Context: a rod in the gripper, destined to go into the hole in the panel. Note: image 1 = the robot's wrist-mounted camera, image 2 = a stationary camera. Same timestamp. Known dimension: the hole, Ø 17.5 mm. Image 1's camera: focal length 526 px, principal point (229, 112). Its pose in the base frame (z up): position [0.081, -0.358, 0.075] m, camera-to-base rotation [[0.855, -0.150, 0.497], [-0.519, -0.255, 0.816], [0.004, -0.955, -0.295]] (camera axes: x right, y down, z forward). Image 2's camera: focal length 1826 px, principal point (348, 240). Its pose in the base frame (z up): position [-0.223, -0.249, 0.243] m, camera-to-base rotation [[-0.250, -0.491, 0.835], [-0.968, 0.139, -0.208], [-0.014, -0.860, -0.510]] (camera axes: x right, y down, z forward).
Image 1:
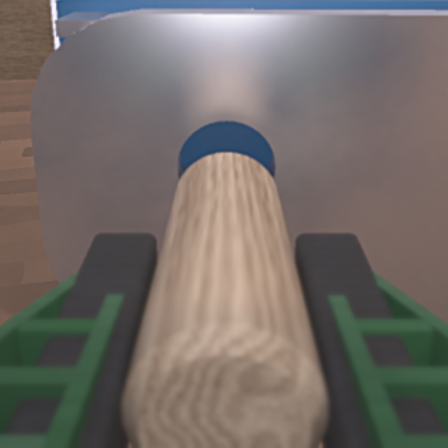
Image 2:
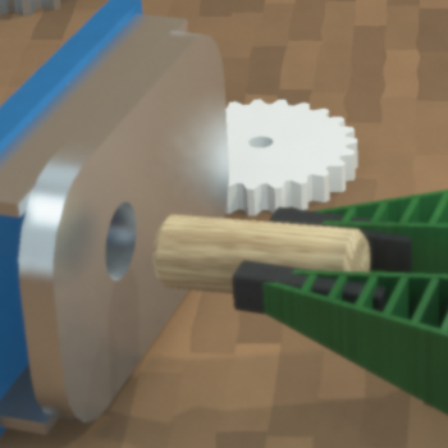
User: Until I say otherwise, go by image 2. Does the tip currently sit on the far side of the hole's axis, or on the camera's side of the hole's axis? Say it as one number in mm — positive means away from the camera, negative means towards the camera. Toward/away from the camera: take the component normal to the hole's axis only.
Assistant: 1
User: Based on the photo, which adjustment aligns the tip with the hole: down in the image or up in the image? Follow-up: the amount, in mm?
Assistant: 1 mm up
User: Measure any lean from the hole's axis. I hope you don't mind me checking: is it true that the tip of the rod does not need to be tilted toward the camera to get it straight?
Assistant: No
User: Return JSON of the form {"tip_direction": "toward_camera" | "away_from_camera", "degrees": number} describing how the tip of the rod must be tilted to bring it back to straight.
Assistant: {"tip_direction": "toward_camera", "degrees": 2}
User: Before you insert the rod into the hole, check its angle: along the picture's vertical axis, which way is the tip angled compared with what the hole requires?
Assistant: Down
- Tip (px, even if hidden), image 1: (226, 198)
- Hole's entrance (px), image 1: (226, 167)
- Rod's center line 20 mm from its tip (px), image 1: (226, 262)
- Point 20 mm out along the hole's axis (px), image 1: (226, 223)
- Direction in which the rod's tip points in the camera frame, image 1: [0.00, -0.23, 0.97]
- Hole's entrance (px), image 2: (121, 241)
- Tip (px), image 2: (164, 250)
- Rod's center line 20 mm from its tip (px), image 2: (250, 258)
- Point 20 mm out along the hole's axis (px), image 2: (206, 253)
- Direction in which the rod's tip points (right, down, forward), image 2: [-0.95, -0.08, 0.29]
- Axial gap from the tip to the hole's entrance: 10 mm
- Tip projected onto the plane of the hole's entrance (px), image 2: (121, 244)
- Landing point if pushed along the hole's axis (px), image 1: (226, 172)
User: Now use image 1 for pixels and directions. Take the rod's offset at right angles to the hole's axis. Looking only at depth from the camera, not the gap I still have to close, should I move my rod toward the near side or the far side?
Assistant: Toward the near side.
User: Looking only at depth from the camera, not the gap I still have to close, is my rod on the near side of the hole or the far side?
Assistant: It's on the far side.
